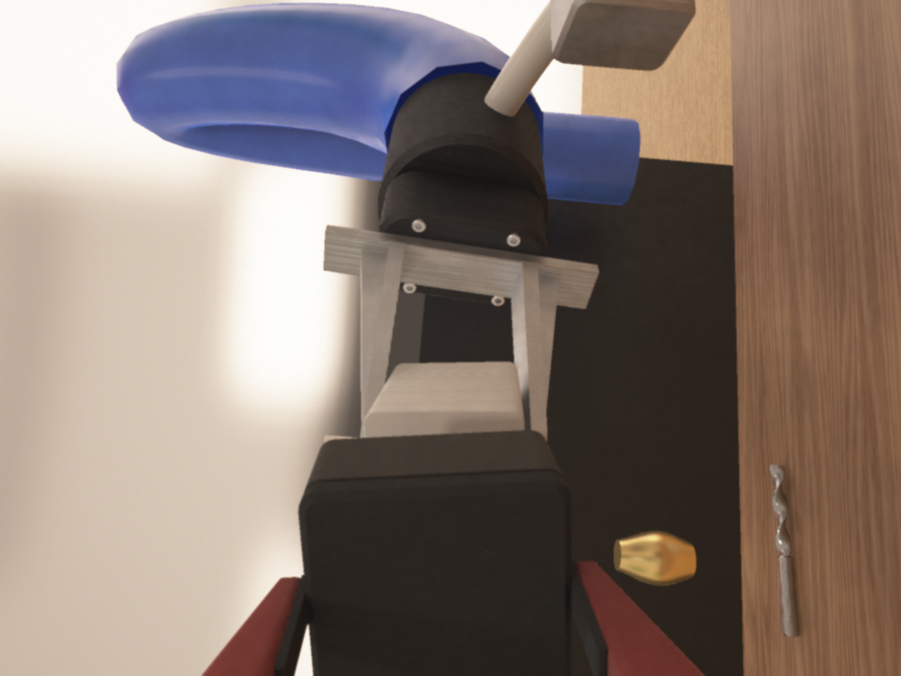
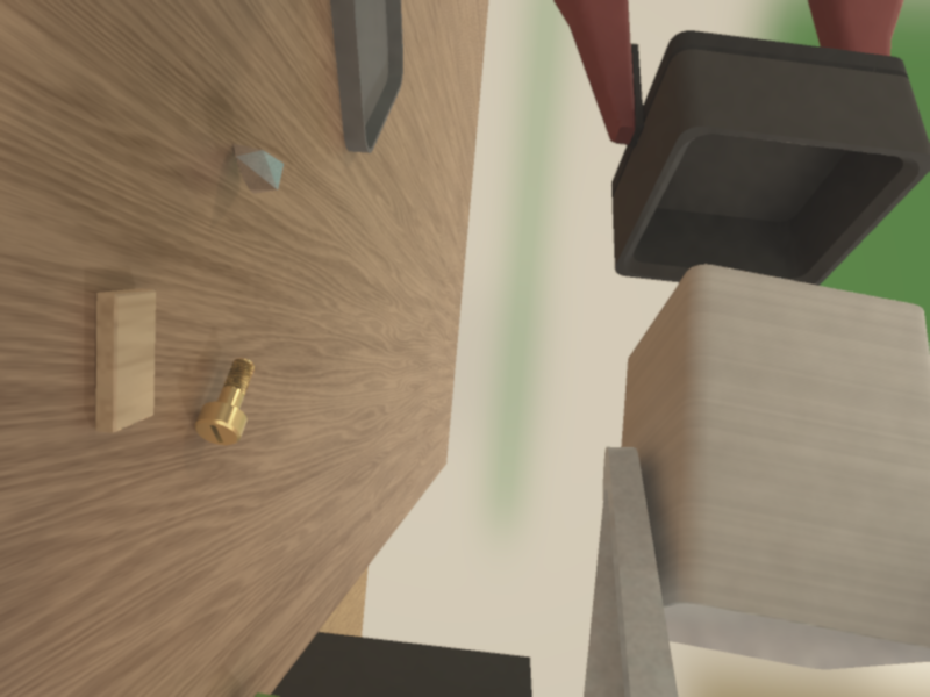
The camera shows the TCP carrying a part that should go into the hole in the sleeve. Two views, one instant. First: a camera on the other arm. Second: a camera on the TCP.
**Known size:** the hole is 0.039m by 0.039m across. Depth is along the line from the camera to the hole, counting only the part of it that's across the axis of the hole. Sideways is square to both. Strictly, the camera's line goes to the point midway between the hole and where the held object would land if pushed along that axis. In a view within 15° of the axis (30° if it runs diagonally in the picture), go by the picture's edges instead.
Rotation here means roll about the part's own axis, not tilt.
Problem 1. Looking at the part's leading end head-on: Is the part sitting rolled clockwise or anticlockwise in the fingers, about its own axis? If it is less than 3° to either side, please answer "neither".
Anticlockwise
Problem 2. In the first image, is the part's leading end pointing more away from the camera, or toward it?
Toward
